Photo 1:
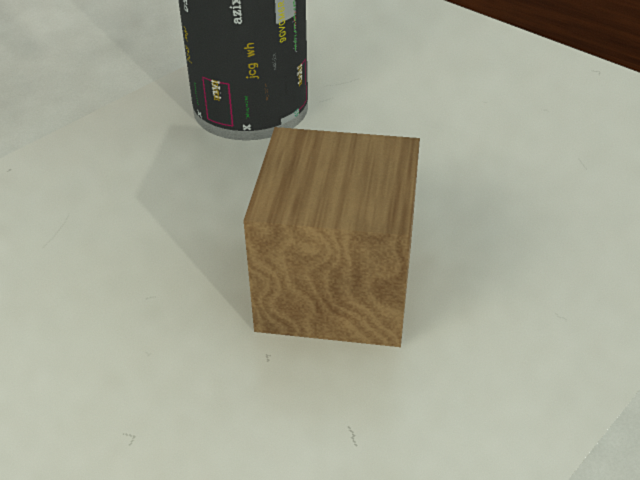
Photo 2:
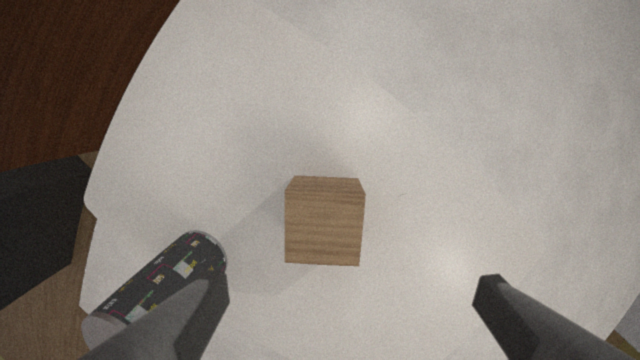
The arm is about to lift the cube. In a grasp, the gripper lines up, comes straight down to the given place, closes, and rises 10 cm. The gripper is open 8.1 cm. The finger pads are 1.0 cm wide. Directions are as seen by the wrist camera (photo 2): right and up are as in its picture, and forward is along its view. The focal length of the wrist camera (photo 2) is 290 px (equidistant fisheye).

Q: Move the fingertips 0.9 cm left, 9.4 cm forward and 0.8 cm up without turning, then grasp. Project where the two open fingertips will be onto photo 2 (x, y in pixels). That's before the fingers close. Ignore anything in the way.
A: (260, 222) and (389, 226)

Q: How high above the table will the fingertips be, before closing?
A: 5.2 cm

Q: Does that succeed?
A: No

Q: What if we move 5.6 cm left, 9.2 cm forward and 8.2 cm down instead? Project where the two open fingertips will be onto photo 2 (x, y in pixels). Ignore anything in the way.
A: (203, 339) and (314, 352)

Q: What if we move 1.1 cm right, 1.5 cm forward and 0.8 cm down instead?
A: (269, 295) and (476, 293)
